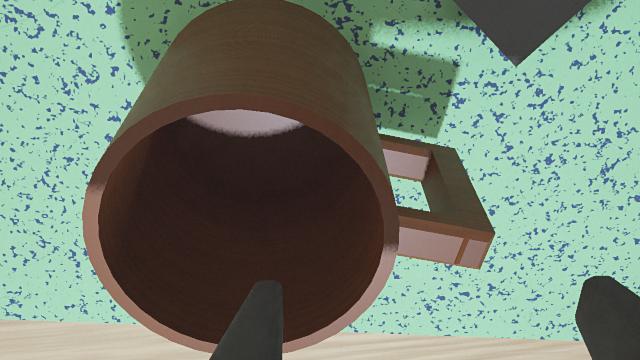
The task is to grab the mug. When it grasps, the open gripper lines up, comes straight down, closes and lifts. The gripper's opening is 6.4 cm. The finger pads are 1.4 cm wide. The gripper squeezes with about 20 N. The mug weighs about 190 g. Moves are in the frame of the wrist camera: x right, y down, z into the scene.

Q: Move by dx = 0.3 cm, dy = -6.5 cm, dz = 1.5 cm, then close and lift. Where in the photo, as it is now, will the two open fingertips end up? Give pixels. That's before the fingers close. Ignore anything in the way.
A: [297, 17] and [564, 16]

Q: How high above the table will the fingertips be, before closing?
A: 5.4 cm

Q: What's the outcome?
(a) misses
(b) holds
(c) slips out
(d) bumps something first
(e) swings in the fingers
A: d

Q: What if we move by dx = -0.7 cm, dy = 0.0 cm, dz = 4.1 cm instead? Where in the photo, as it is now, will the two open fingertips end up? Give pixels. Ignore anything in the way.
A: [267, 275] and [495, 271]

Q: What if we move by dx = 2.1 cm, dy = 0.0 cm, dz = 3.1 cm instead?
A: [371, 280] and [611, 277]

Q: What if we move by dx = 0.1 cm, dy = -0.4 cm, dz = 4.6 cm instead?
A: [295, 259] and [516, 256]

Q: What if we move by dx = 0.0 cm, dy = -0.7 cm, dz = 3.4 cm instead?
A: [290, 253] and [526, 250]
